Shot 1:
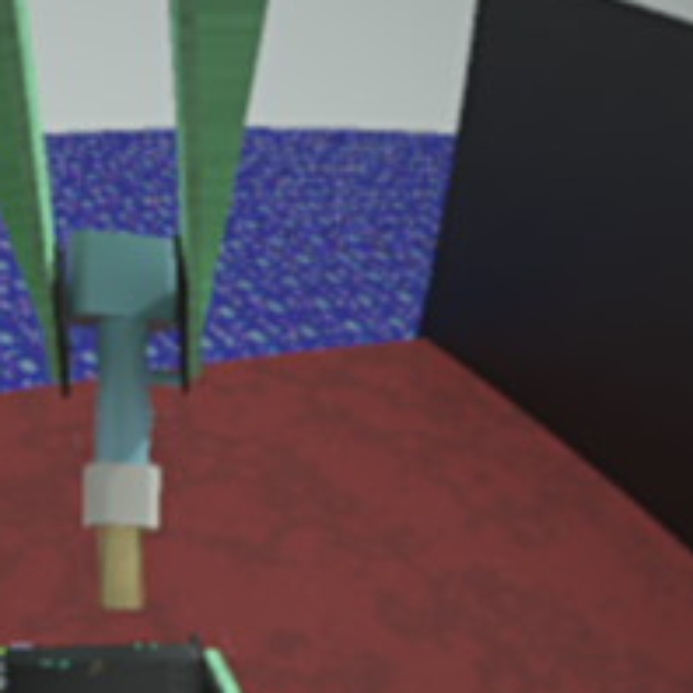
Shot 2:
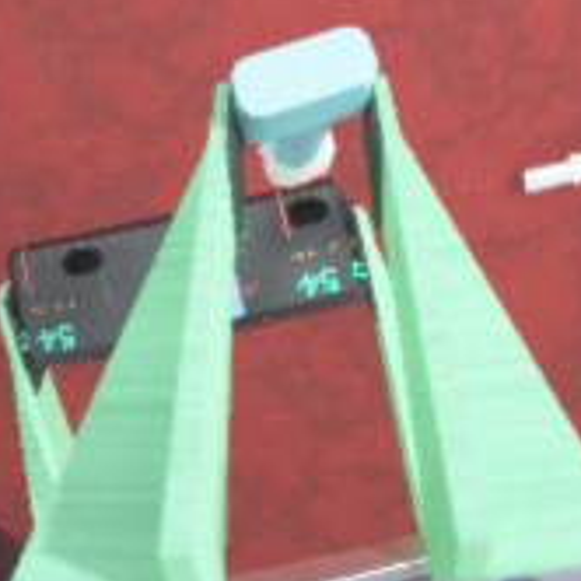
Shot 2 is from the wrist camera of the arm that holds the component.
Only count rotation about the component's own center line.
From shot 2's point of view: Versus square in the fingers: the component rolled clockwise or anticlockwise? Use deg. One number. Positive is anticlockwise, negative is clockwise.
+16

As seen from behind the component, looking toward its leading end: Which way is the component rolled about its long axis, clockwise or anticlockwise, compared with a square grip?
Anticlockwise

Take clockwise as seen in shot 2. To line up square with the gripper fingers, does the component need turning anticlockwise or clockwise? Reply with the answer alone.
Clockwise

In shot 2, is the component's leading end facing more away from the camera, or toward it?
Away
